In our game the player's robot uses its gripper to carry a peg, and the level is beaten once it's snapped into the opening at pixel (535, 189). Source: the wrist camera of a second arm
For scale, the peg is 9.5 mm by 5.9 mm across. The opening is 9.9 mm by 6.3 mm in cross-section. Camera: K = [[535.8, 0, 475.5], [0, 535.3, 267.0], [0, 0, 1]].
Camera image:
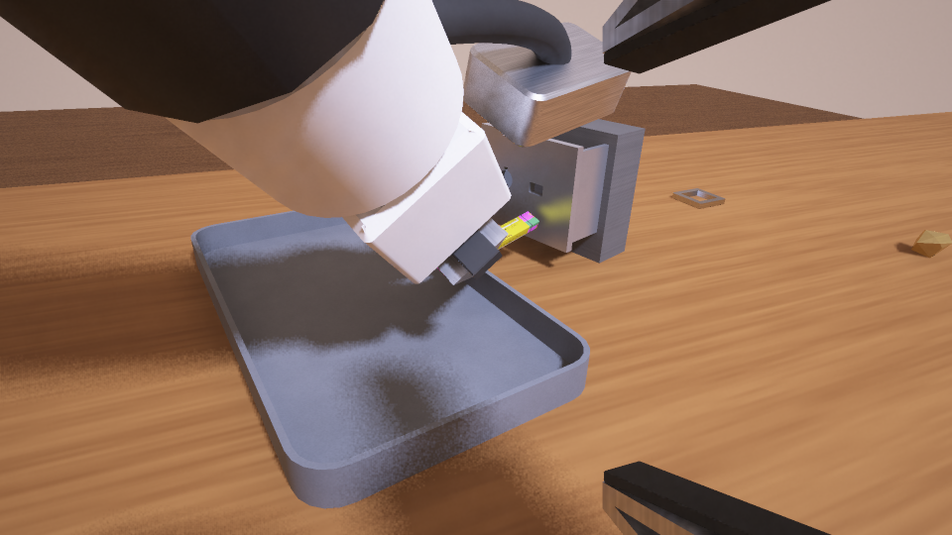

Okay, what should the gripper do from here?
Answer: Tilt the peg's rear end 7° toward the top of the picture and 3° to the near side, pivoting on its tip. Roll it 22° counterclockwise, as seen from its rear end. Shift the peg 15.8 mm toward the top of the picture and 6.5 mm to the near side. Then slide it straight in.
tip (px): [532, 219]
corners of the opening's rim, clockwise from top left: [529, 181], [543, 186], [542, 196], [528, 192]
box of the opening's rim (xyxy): [528, 181, 543, 196]
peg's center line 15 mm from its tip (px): [514, 229]
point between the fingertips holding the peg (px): [466, 257]
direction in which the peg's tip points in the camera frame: [0.71, -0.41, 0.57]
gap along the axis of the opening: 3.7 mm
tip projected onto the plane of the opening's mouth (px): [536, 218]
